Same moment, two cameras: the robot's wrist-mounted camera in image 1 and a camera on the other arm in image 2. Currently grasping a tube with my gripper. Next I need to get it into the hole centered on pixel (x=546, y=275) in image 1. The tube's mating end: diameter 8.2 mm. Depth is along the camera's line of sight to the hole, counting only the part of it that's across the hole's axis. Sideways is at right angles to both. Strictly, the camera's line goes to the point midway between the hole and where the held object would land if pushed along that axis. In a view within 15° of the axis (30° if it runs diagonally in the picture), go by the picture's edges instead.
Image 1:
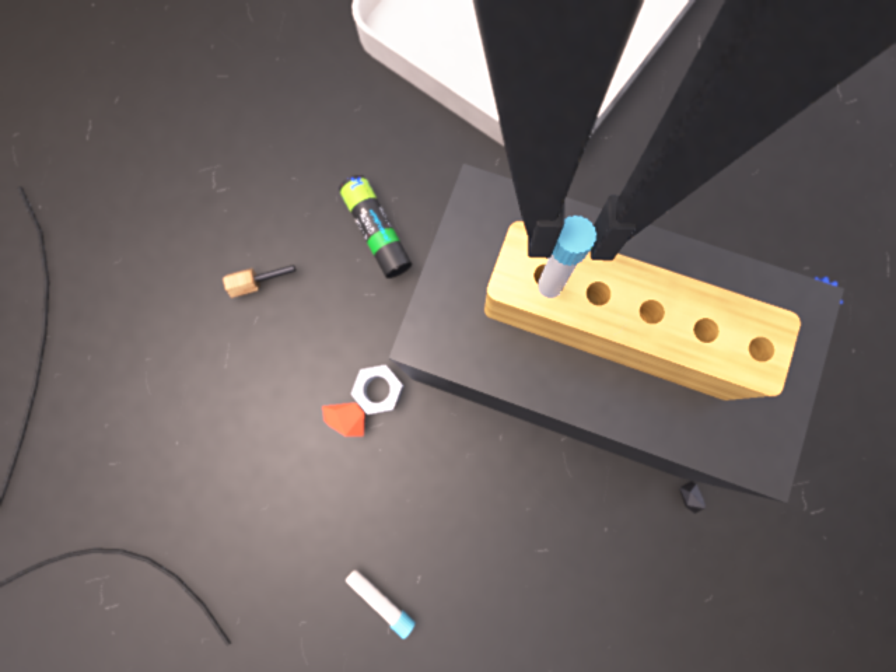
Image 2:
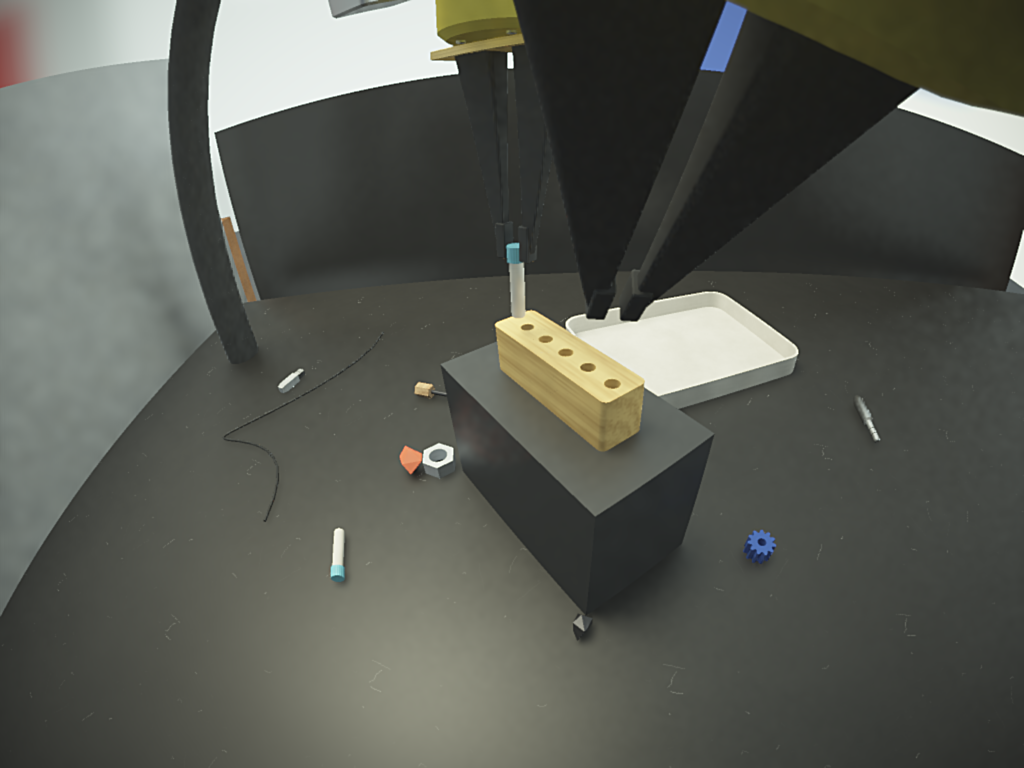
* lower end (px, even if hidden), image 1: [549, 287]
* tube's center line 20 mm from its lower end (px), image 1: [559, 267]
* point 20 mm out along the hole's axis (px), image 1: [555, 258]
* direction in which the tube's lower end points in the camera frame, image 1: [0.03, 0.22, 0.98]
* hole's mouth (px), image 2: [527, 327]
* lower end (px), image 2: [518, 316]
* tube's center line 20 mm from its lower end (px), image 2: [517, 285]
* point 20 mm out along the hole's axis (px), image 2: [525, 298]
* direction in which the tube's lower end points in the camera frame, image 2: [0.04, 0.84, 0.55]
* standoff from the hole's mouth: 11.1 mm
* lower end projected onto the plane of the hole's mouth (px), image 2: [520, 331]
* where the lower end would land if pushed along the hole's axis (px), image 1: [545, 295]
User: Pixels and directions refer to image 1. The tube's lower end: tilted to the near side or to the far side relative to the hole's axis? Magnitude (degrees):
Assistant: 3 deg to the near side
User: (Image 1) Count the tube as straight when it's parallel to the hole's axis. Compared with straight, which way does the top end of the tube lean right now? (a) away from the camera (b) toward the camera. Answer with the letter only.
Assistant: a
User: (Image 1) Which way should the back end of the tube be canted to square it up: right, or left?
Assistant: It should be canted right.
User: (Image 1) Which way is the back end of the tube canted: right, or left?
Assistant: It's canted left.
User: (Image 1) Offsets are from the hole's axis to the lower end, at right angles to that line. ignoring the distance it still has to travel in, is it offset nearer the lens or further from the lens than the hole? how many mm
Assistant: nearer the lens, 6.4 mm
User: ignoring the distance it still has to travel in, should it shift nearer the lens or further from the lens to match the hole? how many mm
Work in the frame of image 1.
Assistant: further from the lens, 6.4 mm
